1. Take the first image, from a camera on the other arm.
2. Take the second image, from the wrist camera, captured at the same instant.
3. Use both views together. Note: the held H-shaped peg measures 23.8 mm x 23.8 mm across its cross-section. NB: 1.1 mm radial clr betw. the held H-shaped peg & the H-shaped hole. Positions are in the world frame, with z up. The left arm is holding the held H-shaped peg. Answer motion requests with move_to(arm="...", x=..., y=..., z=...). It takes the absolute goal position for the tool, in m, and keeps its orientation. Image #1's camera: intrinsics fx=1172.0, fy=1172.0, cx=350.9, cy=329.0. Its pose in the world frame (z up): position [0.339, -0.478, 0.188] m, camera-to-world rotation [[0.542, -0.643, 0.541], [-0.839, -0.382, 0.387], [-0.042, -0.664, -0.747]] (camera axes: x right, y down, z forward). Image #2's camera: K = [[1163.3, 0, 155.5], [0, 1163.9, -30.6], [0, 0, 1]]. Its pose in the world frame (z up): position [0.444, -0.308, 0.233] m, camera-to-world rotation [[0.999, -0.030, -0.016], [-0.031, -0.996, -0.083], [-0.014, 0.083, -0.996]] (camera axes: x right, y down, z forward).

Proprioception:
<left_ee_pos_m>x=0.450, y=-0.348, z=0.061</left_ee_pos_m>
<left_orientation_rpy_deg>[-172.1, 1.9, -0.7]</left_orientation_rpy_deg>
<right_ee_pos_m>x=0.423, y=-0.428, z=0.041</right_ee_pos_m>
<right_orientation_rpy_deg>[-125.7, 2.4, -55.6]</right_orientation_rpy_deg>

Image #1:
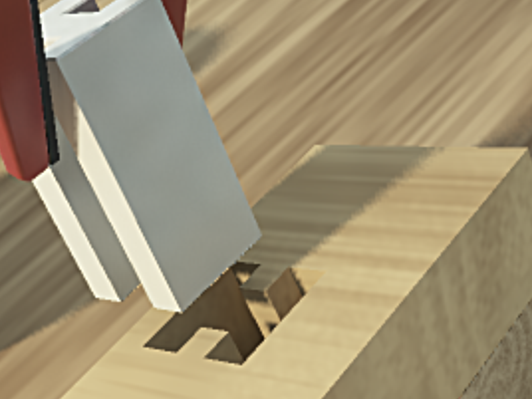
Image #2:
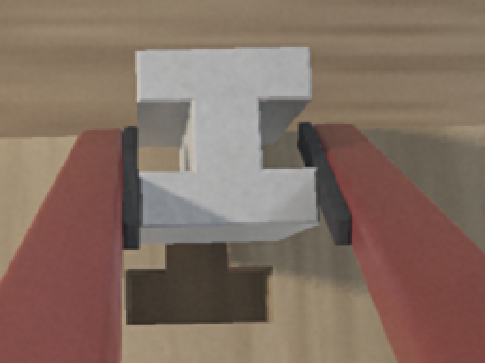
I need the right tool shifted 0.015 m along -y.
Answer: move_to(arm="right", x=0.423, y=-0.443, z=0.041)
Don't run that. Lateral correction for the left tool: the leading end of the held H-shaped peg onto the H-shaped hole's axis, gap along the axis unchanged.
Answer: move_to(arm="left", x=0.448, y=-0.359, z=0.066)
